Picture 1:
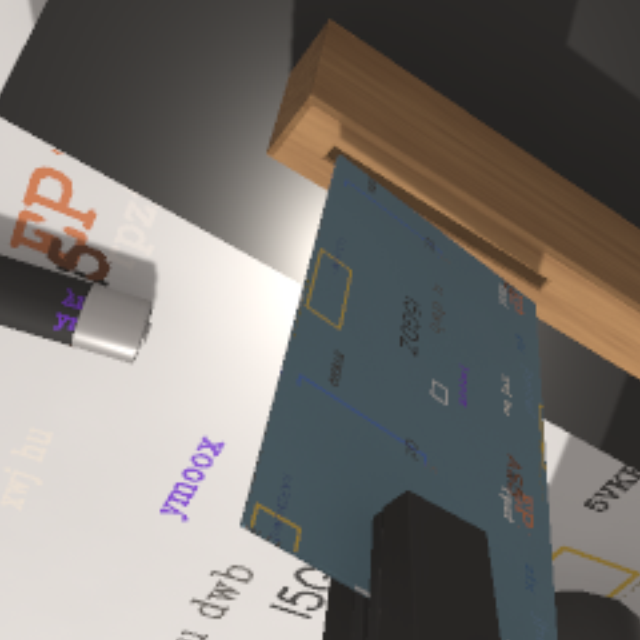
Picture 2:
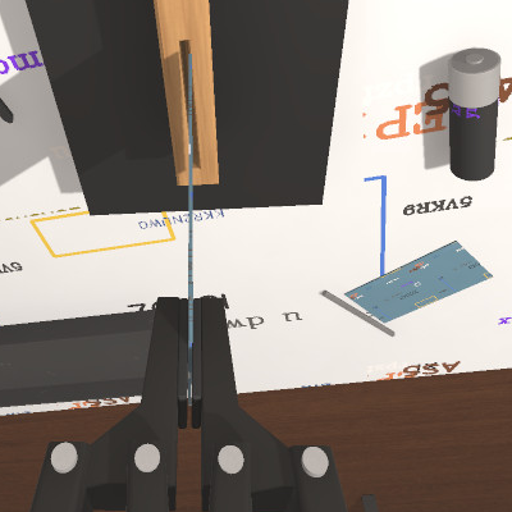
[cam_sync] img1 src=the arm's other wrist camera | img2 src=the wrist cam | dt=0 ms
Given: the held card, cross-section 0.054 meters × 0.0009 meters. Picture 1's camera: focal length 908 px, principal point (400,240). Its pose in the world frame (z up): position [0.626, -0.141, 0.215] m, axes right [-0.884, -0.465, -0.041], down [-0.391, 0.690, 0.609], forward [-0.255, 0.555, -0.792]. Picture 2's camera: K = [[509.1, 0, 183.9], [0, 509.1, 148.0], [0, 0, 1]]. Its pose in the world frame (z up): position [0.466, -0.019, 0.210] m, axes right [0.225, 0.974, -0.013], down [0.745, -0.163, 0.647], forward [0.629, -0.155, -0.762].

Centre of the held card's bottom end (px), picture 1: (441,233)
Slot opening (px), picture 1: (442,221)
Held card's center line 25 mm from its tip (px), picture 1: (435,312)
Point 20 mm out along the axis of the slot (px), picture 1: (441,284)
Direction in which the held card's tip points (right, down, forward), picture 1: [0.08, -0.59, 0.81]
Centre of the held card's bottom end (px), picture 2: (190,119)
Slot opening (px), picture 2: (190,111)
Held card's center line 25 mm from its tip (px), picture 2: (190,169)
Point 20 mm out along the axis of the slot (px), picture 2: (189,147)
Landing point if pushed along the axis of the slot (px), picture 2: (190,112)
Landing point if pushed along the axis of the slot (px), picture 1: (441,221)
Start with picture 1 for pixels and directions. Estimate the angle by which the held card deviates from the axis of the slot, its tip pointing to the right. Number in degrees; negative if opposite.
+2.2
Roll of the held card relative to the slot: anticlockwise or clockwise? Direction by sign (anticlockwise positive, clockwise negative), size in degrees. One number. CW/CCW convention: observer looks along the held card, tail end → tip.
-4.7
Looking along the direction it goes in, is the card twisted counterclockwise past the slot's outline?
No.
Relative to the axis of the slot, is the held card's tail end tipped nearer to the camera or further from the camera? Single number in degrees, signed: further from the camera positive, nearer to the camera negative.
-1.6
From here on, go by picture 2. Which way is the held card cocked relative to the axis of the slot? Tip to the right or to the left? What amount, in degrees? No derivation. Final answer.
Left, 0.3 deg
